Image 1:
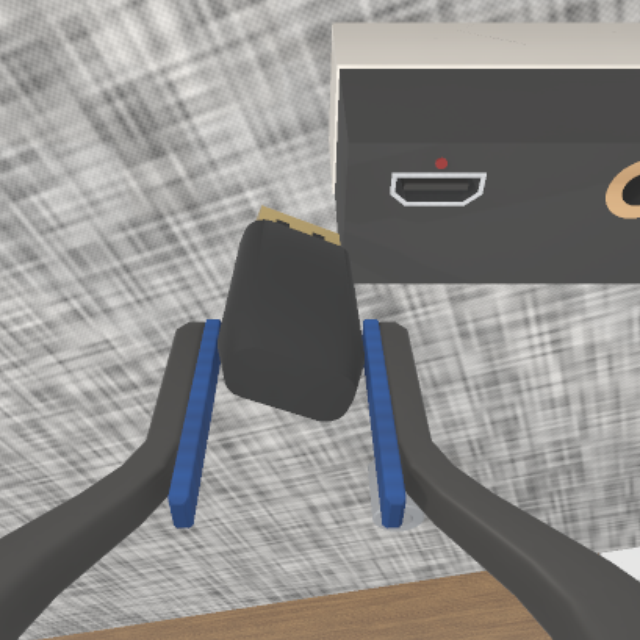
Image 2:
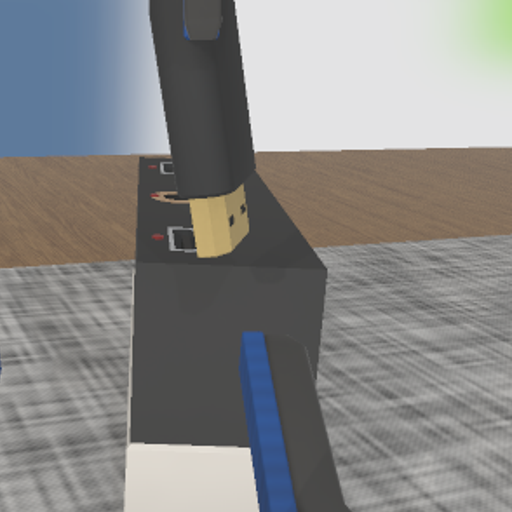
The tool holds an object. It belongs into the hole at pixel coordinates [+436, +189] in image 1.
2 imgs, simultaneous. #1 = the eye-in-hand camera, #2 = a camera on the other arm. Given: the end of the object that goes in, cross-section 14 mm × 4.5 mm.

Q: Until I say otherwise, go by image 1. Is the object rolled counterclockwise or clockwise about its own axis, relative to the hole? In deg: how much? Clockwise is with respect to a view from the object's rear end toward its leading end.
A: Clockwise, 22°

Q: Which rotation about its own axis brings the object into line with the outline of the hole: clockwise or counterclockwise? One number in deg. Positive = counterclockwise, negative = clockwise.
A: 22

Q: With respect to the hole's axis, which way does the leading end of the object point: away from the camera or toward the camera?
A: Away

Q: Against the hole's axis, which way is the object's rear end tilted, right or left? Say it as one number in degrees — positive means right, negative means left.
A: 2

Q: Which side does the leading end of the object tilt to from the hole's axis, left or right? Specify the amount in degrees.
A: Left, 2°
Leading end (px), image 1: (295, 230)
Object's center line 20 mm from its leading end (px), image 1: (293, 290)
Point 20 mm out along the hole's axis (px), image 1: (460, 262)
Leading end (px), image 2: (226, 242)
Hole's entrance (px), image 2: (187, 239)
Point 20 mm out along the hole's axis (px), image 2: (193, 127)
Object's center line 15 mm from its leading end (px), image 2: (212, 144)
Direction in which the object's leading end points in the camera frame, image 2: [0.16, 0.95, 0.26]
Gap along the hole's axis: 6.2 mm
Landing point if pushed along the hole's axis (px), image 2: (224, 282)
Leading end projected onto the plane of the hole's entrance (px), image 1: (296, 209)
